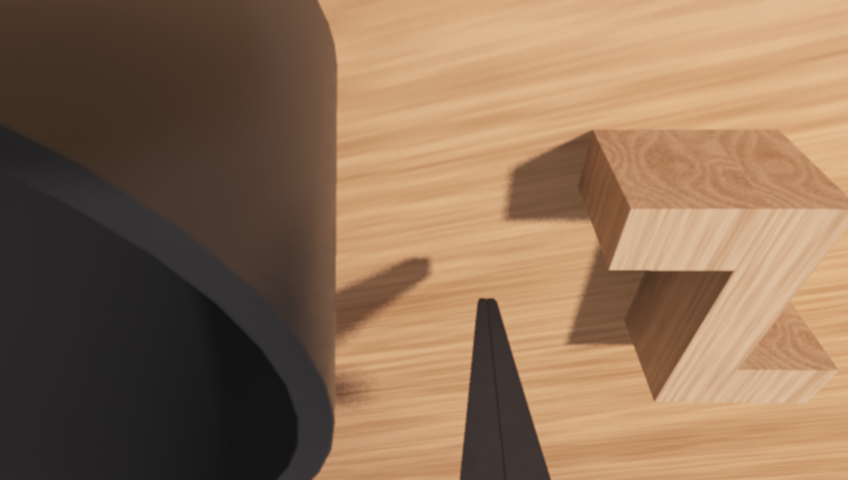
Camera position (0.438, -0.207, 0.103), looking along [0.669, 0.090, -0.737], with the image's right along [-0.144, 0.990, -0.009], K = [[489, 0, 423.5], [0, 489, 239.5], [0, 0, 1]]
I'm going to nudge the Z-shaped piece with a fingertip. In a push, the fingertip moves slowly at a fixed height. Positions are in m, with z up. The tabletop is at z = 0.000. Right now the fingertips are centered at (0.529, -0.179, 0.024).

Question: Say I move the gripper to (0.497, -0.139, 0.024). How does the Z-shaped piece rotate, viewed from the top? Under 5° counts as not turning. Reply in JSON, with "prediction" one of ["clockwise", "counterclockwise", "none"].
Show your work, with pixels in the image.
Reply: The push goes from (485, 305) to (701, 228).
In the image, it goes mostly right.
The center of mass is at (710, 279). Projected to the push's height, it's at (725, 307).
The push's line passes above the center of mass.
Pushing right, above the center of mass, turns it clockwise.
Answer: {"prediction": "clockwise"}

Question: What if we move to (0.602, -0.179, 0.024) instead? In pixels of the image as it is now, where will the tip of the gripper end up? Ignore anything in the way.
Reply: (437, 440)
